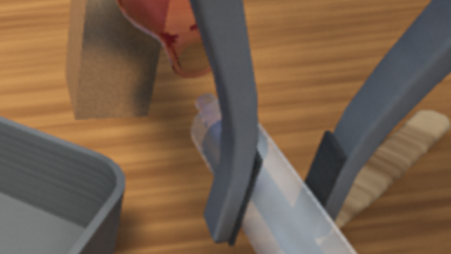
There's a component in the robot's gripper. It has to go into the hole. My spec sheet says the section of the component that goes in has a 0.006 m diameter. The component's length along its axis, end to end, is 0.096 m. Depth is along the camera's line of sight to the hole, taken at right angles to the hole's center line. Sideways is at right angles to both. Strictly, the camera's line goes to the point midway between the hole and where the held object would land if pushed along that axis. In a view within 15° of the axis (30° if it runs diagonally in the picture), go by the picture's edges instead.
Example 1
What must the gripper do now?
Swing the component's back end 5° to the left and 8° away from the viewer, pivoting on its tip. Move the component 2.2 mm to the right and 4.2 mm toward the viewer. Then push it straight in.
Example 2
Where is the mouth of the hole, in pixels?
(196, 58)
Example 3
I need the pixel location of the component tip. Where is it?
(205, 101)
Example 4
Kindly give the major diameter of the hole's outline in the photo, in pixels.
39
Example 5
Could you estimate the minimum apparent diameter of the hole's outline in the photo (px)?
28
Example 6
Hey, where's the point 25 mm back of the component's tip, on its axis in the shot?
(238, 153)
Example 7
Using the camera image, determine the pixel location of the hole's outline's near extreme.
(190, 44)
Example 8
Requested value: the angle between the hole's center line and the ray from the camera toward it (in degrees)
38
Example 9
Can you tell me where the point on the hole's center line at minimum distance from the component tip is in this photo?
(209, 86)
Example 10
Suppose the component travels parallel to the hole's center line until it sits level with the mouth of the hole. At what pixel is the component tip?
(193, 73)
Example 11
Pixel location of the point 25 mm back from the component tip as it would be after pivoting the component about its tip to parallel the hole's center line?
(234, 168)
